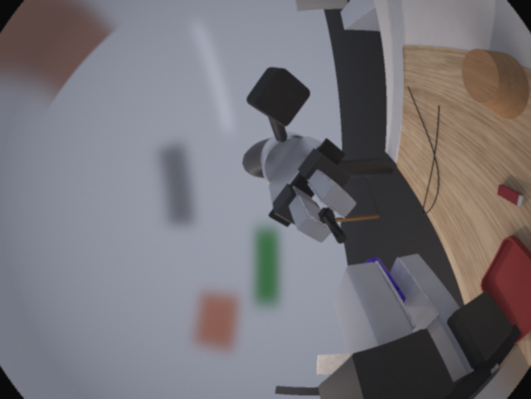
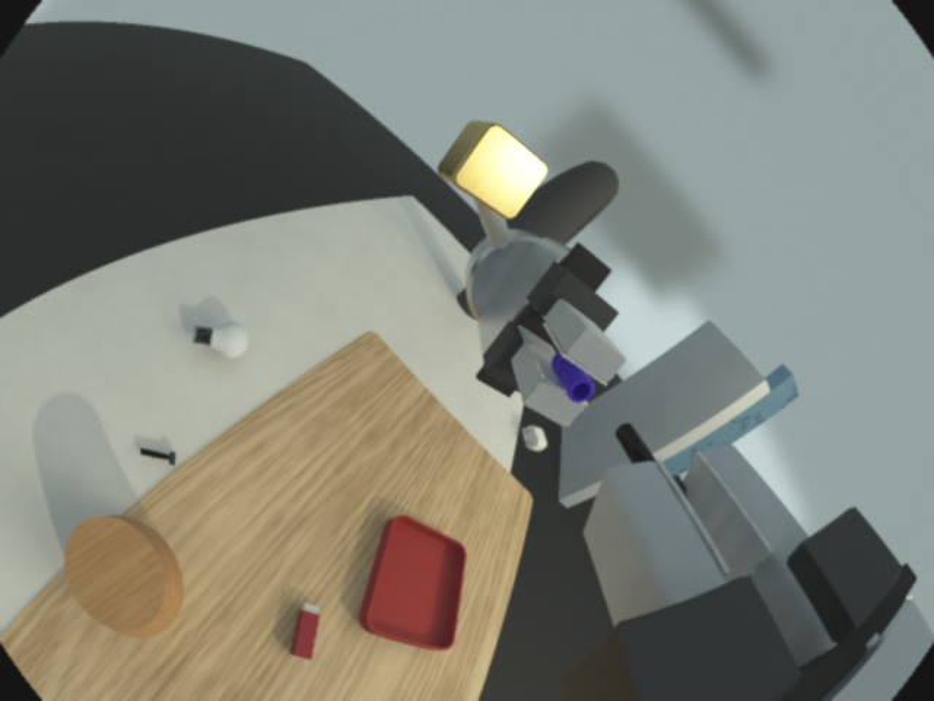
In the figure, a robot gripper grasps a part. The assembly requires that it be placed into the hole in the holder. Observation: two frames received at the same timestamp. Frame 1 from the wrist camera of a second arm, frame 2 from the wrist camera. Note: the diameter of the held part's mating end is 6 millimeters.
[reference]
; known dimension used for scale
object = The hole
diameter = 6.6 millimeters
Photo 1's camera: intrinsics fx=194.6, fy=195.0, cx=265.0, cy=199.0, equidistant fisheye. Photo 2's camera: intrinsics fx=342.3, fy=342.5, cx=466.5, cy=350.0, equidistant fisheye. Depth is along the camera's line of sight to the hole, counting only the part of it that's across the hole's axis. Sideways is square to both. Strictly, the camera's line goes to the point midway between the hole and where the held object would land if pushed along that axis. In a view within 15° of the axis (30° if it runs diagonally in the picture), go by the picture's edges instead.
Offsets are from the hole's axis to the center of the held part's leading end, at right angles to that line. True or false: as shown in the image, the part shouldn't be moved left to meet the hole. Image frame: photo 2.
False
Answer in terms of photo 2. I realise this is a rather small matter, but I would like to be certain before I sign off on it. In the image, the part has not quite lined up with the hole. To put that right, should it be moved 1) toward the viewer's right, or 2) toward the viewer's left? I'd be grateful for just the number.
2
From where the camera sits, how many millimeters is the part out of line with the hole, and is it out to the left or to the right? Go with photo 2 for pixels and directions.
5 mm, to the right
